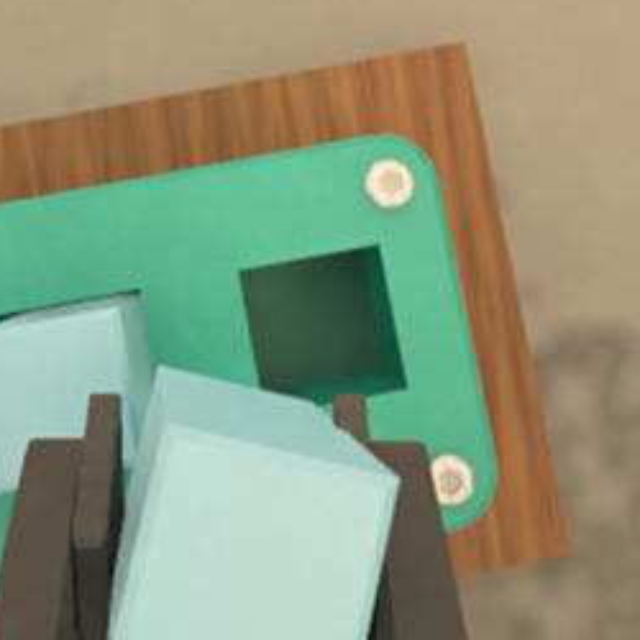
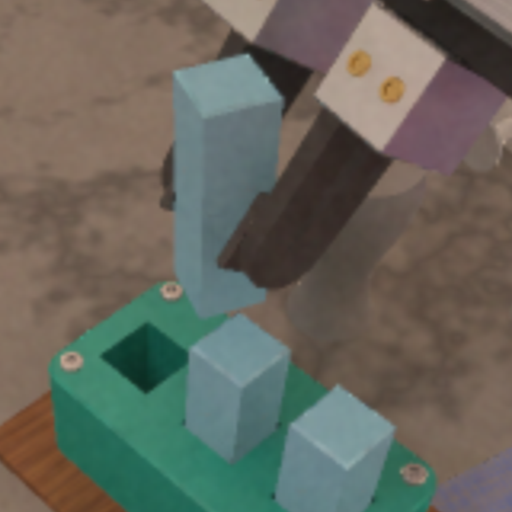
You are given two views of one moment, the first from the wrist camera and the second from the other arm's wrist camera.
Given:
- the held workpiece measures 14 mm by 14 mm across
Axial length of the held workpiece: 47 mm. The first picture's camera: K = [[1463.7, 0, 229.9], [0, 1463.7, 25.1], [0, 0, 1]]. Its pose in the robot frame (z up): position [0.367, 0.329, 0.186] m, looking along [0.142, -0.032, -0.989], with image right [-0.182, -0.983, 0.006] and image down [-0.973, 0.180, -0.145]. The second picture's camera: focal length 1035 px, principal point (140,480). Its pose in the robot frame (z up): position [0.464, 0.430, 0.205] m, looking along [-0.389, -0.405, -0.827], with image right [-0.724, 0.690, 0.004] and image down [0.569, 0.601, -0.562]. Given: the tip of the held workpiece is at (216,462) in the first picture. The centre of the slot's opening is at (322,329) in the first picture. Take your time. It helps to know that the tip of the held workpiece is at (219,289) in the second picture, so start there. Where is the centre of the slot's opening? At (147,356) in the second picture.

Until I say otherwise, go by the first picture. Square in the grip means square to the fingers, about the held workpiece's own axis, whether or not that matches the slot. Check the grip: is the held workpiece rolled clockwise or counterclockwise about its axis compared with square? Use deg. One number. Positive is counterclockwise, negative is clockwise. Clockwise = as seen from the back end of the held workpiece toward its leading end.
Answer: -13
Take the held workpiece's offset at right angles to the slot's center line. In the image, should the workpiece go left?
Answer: No
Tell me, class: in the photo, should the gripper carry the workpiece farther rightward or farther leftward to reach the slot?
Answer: It should carry it farther rightward.
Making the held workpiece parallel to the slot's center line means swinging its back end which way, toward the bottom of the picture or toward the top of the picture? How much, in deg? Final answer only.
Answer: 1° down
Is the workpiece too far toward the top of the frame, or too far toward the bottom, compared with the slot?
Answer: Too far toward the bottom
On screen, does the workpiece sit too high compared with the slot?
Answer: No
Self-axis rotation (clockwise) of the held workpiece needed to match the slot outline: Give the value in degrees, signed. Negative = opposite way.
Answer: -24
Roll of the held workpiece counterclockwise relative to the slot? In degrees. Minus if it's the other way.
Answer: -24
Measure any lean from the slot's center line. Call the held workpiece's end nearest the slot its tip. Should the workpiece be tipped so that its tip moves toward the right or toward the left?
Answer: Its tip should move toward the right.
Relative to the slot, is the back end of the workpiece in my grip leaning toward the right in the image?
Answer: Yes
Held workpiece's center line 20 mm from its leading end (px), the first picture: (228,499)
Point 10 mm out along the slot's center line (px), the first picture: (329,335)
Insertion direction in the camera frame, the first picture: [-0.01, 0.15, 0.99]
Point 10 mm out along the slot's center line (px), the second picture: (147,326)
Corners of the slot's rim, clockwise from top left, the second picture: (98,355), (148,320), (195,357), (146,394)
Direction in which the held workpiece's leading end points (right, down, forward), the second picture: [0.03, 0.59, 0.81]
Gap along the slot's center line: 25 mm
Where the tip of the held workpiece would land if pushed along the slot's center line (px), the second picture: (212,370)
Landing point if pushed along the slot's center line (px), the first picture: (217,426)
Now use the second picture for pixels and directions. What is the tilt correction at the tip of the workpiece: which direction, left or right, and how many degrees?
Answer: Left, 2°
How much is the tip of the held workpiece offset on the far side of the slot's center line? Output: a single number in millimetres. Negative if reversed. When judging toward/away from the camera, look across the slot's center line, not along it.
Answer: -3
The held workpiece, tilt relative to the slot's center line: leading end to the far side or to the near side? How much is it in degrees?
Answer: 2° to the near side
